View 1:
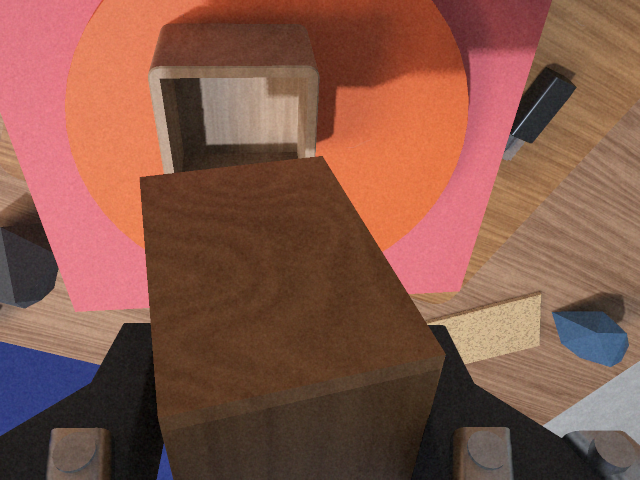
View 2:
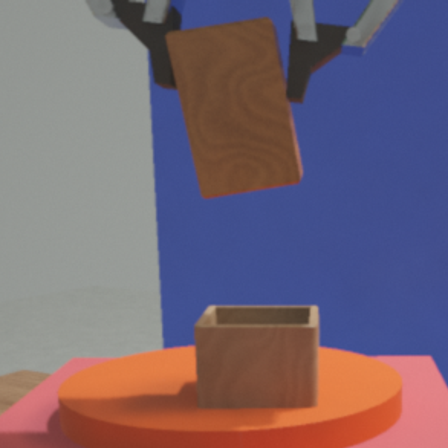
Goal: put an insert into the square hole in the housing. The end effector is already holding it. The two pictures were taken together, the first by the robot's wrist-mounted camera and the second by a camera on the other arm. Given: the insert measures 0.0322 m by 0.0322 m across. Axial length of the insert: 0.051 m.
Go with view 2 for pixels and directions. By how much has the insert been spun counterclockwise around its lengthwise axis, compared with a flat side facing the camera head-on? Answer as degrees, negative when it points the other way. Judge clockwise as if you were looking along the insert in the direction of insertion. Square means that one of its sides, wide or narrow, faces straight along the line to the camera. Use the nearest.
-5.2
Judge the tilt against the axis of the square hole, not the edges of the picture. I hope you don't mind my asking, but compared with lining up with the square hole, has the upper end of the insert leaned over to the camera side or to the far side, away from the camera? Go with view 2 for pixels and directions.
Camera side
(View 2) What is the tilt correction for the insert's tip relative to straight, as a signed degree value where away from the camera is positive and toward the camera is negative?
-2.8°
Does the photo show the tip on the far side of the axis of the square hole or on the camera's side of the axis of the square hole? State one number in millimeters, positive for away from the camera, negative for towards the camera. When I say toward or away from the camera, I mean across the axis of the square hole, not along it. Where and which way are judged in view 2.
-6.0
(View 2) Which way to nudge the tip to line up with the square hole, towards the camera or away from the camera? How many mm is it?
Away, 6.0 mm
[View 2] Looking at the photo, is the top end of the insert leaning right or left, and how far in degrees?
Left, 10.1°
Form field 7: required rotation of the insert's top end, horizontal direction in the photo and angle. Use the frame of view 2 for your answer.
Right, 10.1°
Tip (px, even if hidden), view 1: (238, 236)
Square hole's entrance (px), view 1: (238, 142)
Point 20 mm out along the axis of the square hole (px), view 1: (239, 186)
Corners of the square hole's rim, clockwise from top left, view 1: (159, 78), (308, 77), (304, 195), (178, 199)
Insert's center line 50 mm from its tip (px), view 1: (309, 468)
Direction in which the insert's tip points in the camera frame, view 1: [-0.28, -0.60, 0.75]
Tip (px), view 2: (255, 186)
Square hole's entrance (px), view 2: (260, 315)
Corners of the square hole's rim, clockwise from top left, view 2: (215, 306), (310, 306), (309, 324), (202, 324)
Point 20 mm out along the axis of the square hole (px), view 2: (258, 259)
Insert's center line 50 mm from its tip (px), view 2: (223, 29)
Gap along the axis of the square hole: 45.2 mm
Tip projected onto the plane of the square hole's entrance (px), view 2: (258, 318)
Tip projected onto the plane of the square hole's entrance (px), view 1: (237, 121)
